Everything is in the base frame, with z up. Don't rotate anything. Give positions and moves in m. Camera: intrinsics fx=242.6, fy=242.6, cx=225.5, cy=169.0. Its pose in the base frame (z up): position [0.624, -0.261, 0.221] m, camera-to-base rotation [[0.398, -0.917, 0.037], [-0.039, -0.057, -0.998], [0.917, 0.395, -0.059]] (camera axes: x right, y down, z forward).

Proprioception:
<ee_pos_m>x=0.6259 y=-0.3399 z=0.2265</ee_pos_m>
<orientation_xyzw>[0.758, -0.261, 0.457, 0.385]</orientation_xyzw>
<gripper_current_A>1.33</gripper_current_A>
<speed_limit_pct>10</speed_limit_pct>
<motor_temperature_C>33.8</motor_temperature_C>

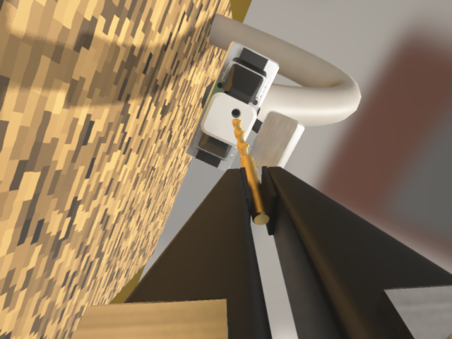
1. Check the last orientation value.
[0.758, -0.261, 0.457, 0.385]

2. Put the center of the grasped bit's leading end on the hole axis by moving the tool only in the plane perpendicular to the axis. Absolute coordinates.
x=0.6272 y=-0.3394 z=0.2258

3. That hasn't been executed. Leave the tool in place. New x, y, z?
x=0.6259 y=-0.3399 z=0.2265
